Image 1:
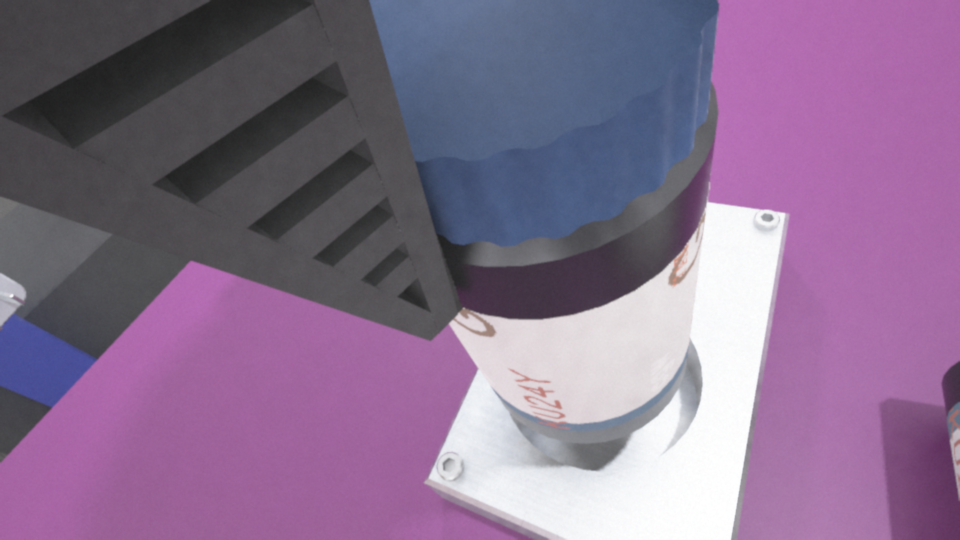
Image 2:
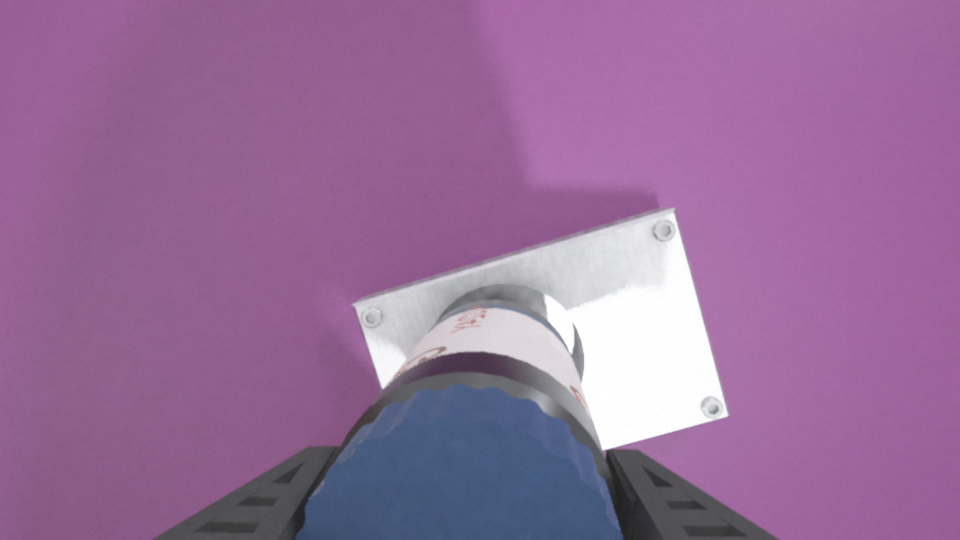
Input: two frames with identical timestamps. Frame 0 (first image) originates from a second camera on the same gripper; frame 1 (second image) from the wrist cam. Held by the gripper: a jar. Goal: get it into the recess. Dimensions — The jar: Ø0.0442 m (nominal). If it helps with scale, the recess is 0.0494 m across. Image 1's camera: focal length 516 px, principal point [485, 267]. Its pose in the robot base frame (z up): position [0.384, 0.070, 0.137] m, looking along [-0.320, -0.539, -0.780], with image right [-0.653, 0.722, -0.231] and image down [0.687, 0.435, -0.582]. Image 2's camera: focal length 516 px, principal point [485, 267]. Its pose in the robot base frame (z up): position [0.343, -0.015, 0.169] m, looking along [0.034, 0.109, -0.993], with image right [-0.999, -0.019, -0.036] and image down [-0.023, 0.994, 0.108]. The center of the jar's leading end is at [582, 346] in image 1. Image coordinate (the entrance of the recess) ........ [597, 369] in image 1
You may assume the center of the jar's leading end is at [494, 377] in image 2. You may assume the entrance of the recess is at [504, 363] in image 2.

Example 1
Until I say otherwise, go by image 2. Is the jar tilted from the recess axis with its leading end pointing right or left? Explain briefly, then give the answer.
Leading end at [494, 377]
50 mm back along its center line: [478, 465]
If it were straight, that would be at [488, 465]
The difference has a component of 10.6 px left
At about 5.54 px/mm, that's 10.6 / 5.54 = 1.9 mm
Its back end leans asin(1.9 / 50) = 2° that way, so its leading end points right
Answer: right
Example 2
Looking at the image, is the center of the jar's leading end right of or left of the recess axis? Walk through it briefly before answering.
Leading end at [494, 377], recess at [504, 363]
Gap along the axis ≈ 16.4 mm
Pushed straight in, it lands at [495, 360]
Its miss has a component of 9.4 px left
Scale that way ≈ 3.25 px/mm
Offset = 9.4 / 3.25 = 2.9 mm
Answer: left
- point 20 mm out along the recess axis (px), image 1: [591, 331]
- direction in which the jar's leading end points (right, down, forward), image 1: [0.26, 0.56, 0.79]
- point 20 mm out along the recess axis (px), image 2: [504, 384]
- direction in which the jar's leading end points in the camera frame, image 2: [0.07, -0.11, 0.99]
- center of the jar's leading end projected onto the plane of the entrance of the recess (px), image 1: [587, 376]
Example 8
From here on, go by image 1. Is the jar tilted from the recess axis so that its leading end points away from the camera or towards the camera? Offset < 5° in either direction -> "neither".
neither
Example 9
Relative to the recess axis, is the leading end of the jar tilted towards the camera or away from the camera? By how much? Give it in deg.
away, 2°
